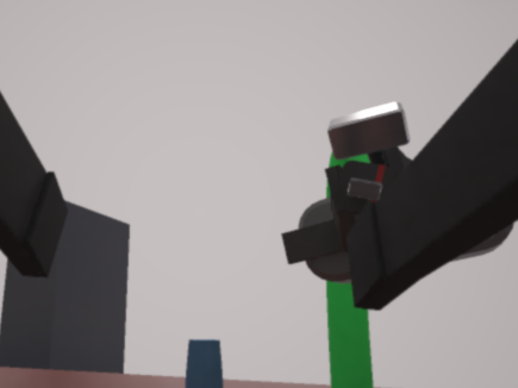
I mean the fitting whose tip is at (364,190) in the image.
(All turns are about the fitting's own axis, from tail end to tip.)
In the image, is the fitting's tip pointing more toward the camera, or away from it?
toward
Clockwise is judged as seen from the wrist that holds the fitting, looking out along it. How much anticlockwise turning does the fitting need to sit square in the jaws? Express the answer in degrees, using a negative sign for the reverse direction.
-29
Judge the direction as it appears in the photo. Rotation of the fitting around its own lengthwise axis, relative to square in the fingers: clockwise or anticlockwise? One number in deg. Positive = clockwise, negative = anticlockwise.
29
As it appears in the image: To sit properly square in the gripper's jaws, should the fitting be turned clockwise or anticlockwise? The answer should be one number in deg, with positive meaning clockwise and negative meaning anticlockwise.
-29
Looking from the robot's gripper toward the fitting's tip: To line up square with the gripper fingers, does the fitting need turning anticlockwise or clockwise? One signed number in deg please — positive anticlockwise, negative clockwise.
-29
